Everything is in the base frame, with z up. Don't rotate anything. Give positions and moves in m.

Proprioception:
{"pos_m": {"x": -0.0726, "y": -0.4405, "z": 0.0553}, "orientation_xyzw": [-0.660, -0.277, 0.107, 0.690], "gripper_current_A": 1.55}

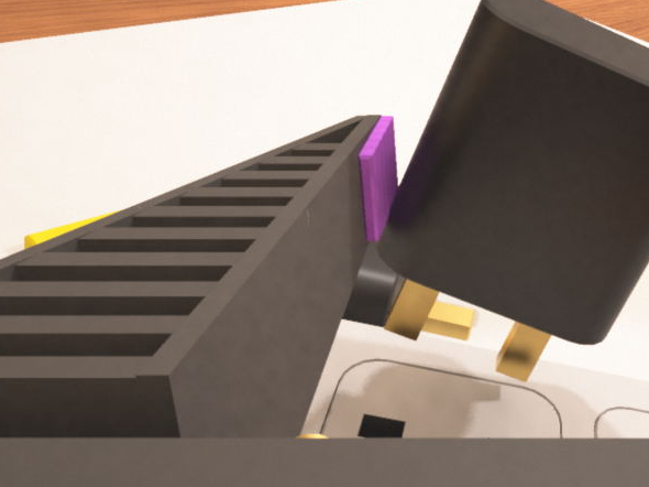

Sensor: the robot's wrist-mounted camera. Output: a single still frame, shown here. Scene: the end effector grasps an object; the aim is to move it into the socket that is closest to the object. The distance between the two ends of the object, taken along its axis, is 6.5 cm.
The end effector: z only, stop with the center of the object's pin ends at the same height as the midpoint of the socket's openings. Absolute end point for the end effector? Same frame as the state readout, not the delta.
{"x": -0.0726, "y": -0.4405, "z": 0.0489}
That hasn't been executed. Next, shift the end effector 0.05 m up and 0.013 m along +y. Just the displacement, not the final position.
{"x": 0.0000, "y": 0.0130, "z": 0.0500}
